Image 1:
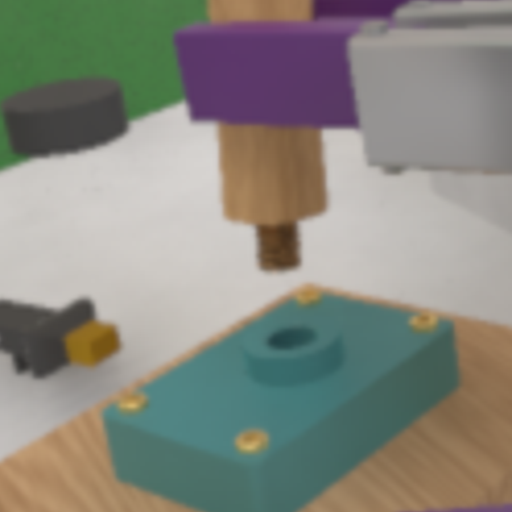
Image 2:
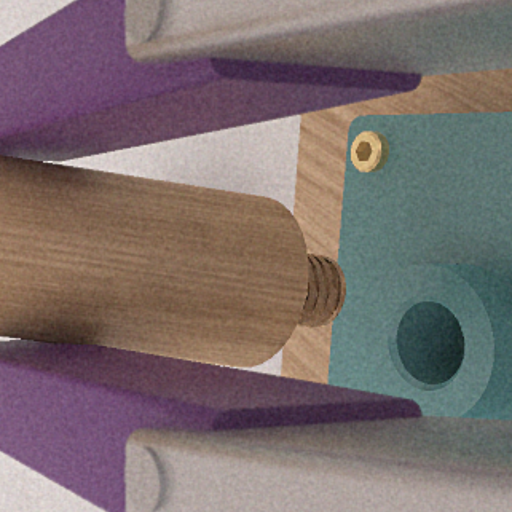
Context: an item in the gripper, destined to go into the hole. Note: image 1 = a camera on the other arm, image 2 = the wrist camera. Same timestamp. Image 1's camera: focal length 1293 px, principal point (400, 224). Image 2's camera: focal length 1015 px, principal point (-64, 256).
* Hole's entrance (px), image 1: (291, 335)
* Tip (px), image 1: (280, 266)
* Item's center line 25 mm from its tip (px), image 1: (271, 150)
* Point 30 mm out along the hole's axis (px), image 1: (270, 201)
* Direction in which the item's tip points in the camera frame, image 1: [0.05, 0.97, 0.25]
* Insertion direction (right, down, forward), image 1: [0.11, 0.93, 0.35]
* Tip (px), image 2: (321, 292)
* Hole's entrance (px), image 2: (424, 342)
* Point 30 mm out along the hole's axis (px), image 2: (240, 350)
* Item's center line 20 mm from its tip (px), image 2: (197, 274)
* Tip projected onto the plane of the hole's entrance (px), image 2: (391, 291)
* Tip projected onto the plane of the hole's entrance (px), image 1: (288, 318)
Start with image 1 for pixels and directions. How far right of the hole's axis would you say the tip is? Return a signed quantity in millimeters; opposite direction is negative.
-0.1
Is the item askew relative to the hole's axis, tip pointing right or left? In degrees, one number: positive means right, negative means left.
-5
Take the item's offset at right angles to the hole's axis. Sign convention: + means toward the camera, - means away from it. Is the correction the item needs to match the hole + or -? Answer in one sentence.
The correction is +.
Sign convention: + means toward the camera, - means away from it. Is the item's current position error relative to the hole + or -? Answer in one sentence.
The error is -.
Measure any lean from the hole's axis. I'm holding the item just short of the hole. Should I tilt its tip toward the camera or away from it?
Away from the camera.
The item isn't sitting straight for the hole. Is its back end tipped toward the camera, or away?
Away
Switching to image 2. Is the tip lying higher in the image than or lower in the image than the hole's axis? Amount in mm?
7.2 mm higher
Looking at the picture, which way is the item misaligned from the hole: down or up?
Up
